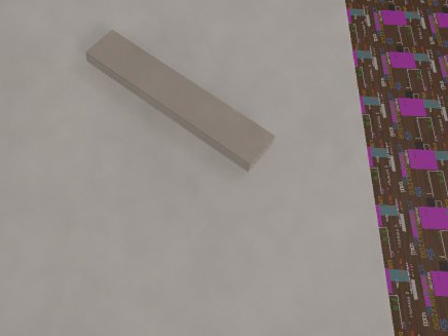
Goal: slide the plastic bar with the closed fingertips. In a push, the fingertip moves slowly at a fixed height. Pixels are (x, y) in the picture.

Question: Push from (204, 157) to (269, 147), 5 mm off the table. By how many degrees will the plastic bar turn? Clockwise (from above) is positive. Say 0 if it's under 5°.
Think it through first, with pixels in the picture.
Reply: In the picture, it goes mostly right.
The center of mass is at (176, 96).
The push's line passes below the center of mass.
Pushing right, below the center of mass, turns it counterclockwise.
Answer: -16
